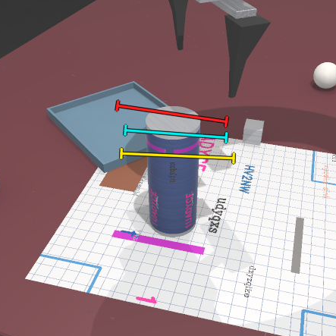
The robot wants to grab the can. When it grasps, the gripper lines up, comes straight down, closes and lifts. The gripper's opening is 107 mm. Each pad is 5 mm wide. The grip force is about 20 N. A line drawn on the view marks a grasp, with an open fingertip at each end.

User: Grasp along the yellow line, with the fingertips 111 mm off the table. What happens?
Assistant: It slips out as the fingers close.
